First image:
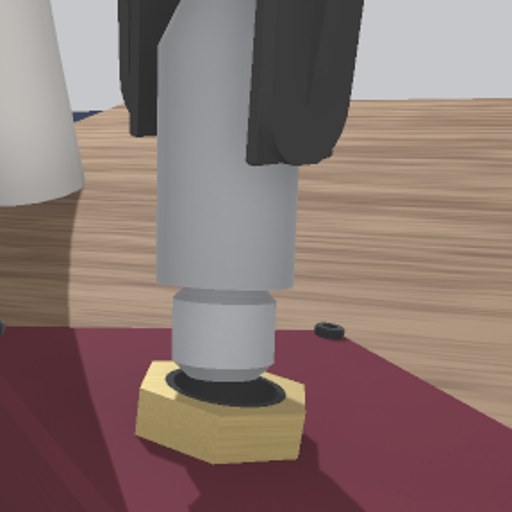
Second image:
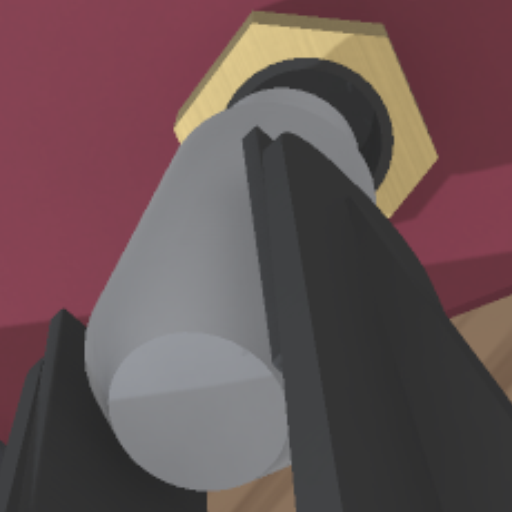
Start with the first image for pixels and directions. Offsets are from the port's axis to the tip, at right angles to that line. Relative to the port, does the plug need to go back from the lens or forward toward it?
Forward toward the lens, 1.9 mm.
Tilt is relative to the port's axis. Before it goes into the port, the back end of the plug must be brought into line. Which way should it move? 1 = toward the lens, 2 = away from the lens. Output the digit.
1
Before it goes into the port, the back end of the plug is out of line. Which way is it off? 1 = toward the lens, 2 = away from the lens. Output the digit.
2
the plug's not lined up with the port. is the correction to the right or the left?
to the right
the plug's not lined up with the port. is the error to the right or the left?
to the left
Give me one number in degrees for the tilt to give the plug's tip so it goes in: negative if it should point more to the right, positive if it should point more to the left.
+6.4°
